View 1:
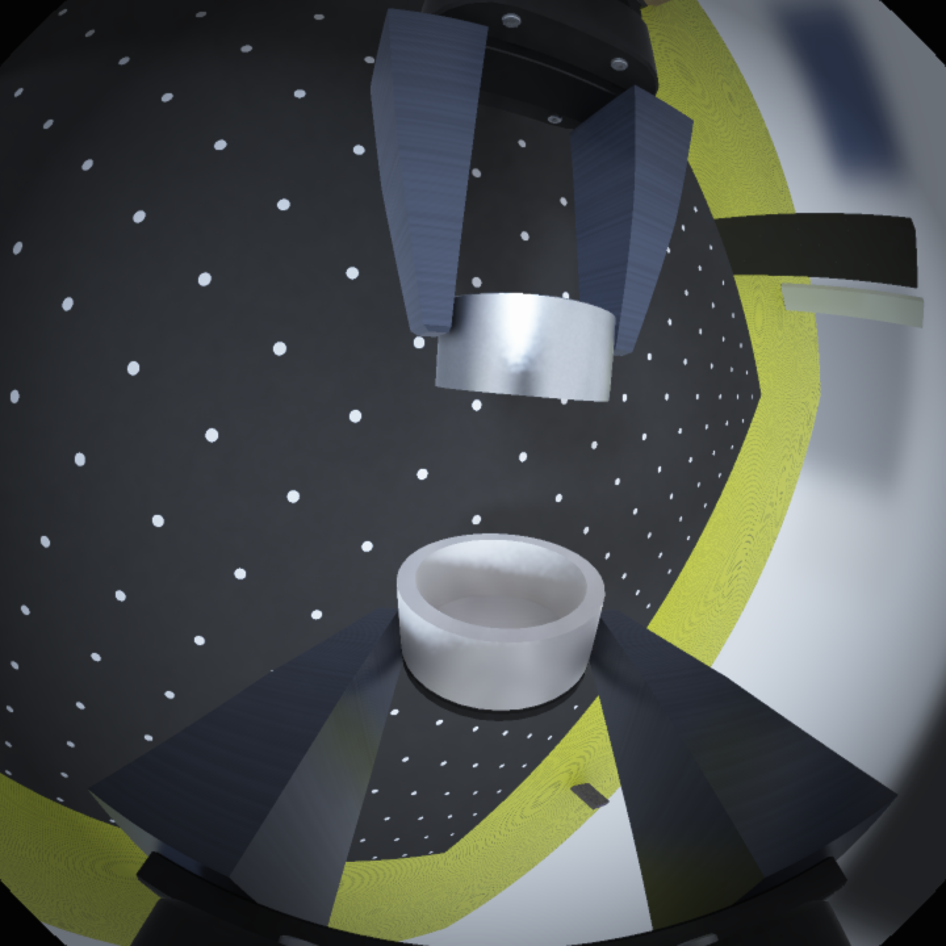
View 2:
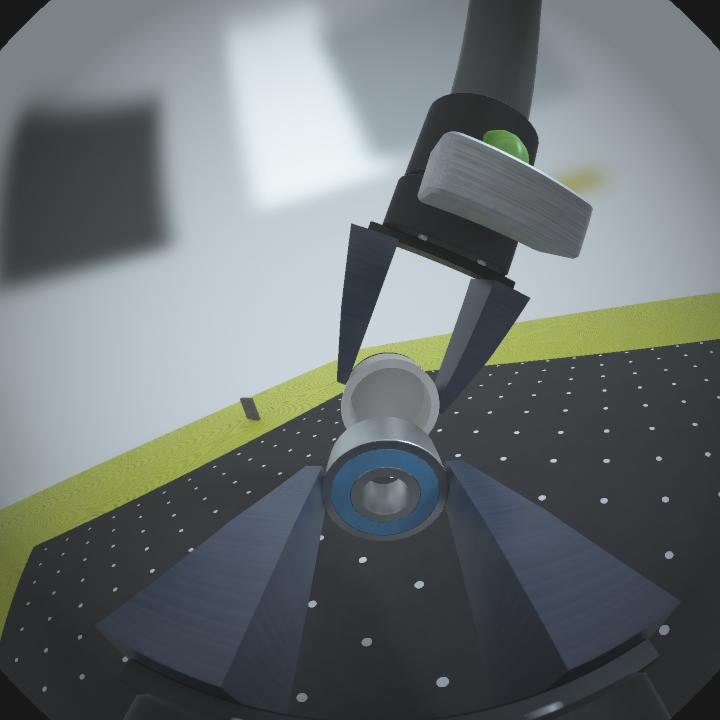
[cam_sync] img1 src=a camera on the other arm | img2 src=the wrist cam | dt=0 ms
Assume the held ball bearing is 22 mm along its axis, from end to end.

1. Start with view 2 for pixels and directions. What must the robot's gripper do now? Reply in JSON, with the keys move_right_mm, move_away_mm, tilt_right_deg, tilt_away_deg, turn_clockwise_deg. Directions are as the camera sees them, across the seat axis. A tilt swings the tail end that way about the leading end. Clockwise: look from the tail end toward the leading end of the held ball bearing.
{"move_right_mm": 8.3, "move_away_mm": -8.5, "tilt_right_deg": 2, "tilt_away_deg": 0, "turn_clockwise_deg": 0}
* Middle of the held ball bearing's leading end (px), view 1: (522, 391)
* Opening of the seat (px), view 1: (501, 576)
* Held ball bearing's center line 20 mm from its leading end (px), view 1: (527, 316)
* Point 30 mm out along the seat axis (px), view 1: (509, 468)
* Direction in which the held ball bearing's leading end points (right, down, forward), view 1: [-0.06, 0.96, 0.26]
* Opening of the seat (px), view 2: (390, 408)
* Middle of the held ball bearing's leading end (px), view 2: (383, 467)
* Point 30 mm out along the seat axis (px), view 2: (396, 428)
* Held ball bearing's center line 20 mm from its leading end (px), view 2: (385, 494)
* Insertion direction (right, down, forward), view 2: [0.02, -0.16, 0.99]
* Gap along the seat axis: 48.3 mm
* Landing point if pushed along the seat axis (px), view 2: (378, 424)
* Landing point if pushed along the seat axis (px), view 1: (510, 556)
